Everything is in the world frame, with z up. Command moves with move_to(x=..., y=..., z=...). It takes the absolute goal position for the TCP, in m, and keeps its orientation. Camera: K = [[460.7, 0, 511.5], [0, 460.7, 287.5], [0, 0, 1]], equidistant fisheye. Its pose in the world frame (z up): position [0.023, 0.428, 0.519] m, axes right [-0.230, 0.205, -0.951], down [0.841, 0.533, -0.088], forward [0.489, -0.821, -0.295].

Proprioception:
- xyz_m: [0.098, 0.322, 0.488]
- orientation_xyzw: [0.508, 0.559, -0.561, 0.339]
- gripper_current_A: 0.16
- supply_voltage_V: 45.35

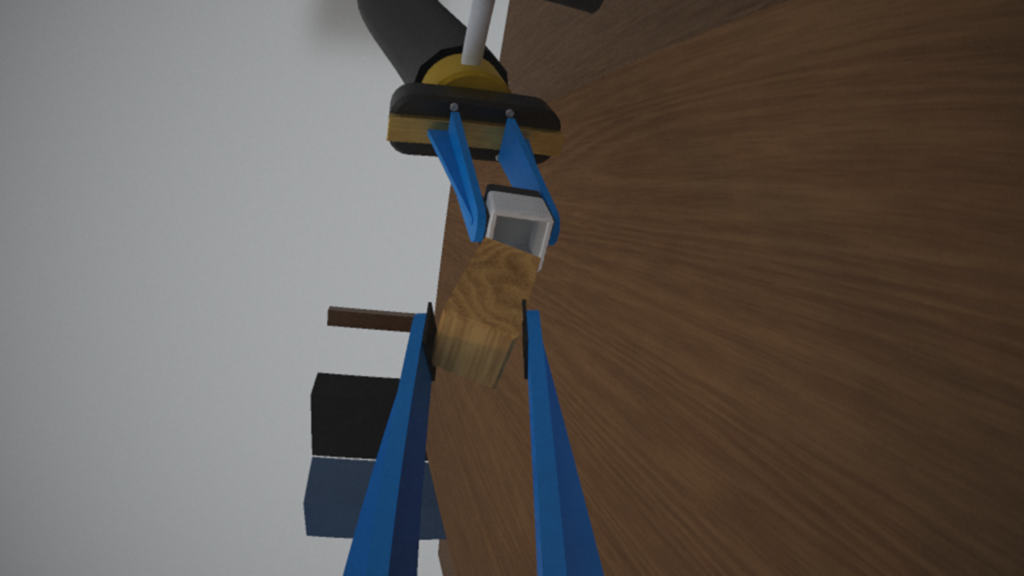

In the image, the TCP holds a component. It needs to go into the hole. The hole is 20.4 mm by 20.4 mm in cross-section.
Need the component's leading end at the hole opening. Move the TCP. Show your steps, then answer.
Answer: Now at [0.098, 0.322, 0.488]
Move by [0.001, -0.027, -0.011]
x: 0.098 + 0.001 = 0.099
y: 0.322 - 0.027 = 0.295
z: 0.488 - 0.011 = 0.477
Answer: move_to(x=0.099, y=0.295, z=0.477)

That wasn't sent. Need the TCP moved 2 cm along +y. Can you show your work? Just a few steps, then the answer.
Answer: Now at [0.098, 0.322, 0.488]
Move by [0.000, 0.020, 0.000]
x: 0.098 + 0.000 = 0.098
y: 0.322 + 0.020 = 0.342
z: 0.488 + 0.000 = 0.488
Answer: move_to(x=0.098, y=0.342, z=0.488)
